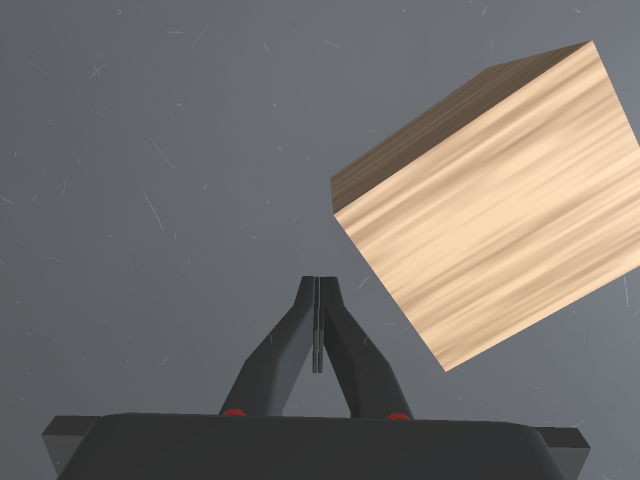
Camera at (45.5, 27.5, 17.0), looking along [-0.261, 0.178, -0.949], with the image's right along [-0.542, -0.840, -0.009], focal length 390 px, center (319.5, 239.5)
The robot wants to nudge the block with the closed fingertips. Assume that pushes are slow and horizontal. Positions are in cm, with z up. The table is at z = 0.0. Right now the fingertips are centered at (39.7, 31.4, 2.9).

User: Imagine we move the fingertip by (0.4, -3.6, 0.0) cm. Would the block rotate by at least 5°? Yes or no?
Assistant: No

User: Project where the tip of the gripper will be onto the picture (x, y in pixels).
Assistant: (392, 240)
